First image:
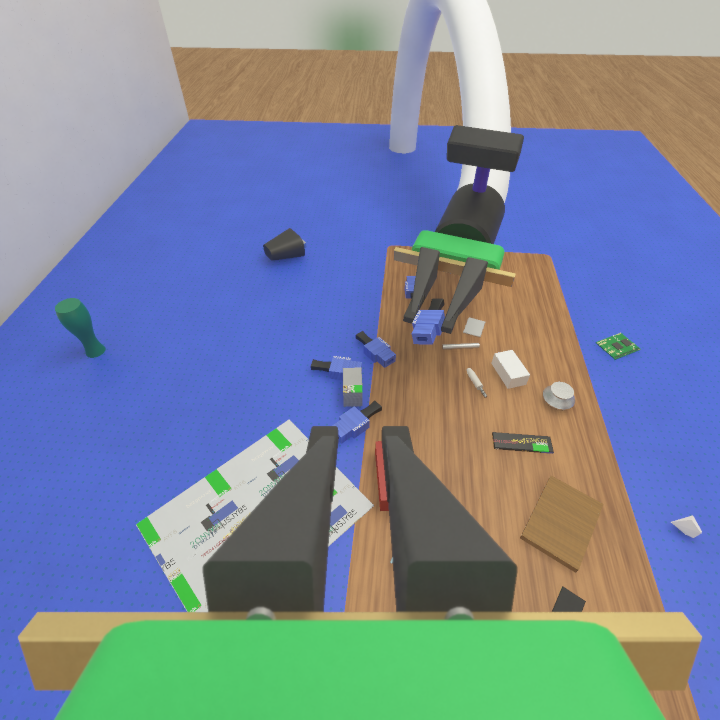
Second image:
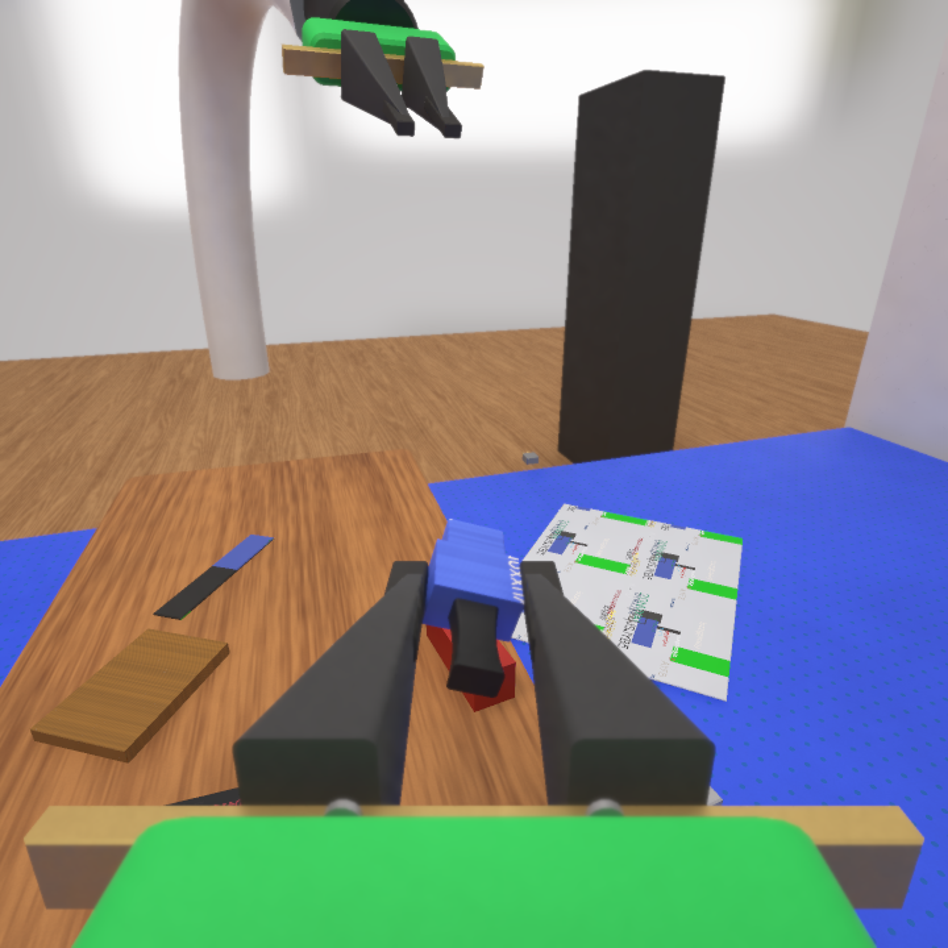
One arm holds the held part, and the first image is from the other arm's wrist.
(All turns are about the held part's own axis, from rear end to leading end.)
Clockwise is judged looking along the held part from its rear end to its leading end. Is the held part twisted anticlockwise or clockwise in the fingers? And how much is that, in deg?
16° clockwise
